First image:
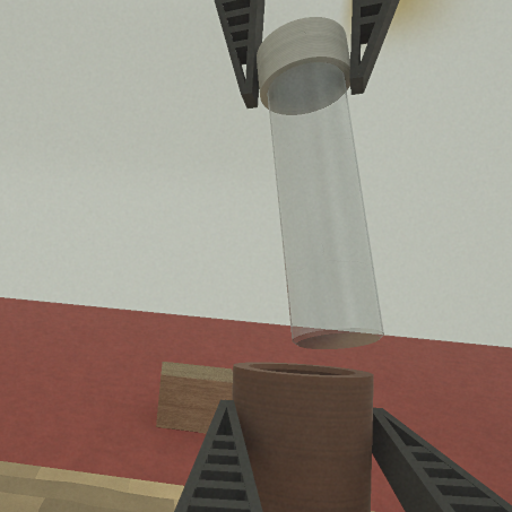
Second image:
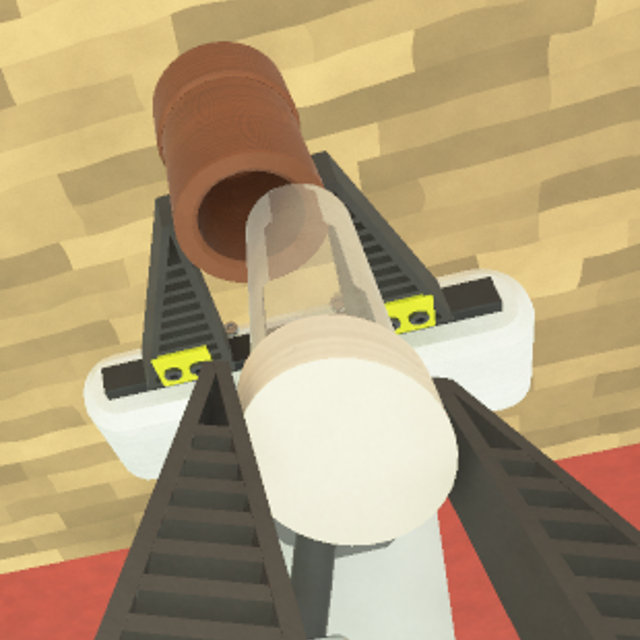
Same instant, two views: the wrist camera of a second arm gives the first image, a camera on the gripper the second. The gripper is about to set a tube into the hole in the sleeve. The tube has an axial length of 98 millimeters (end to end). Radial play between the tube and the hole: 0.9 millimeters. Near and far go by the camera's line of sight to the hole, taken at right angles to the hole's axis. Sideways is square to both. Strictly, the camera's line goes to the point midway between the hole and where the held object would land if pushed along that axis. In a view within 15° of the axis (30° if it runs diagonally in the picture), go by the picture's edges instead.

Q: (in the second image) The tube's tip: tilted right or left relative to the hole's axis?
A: Right
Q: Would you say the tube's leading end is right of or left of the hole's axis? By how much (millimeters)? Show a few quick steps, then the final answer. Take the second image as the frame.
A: Tip at [298, 231], hole at [251, 220]
Gap along the axis ≈ 8.1 mm
Pushed straight in, it lands at [292, 213]
Its miss has a component of 40.6 px right
Scale that way ≈ 4.34 px/mm
Offset = 40.6 / 4.34 = 9.4 mm
Answer: Right, 9.4 mm
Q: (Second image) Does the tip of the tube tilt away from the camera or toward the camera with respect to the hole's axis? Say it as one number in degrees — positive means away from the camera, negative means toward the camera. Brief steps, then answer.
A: Tip at [298, 231]
50 mm back along its center line: [315, 315]
If it were straight, that would be at [349, 373]
The difference has a component of 57.5 px toward the camera
At about 4.31 px/mm, that's 57.5 / 4.31 = 13.3 mm
Its back end leans asin(13.3 / 50) = 15° that way, so its tip points away from the camera
Answer: 15
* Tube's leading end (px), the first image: [337, 341]
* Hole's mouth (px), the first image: [300, 369]
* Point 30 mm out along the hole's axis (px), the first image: [303, 261]
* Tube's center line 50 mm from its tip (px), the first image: [316, 180]
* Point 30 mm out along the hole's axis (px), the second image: [272, 293]
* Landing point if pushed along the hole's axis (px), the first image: [336, 371]
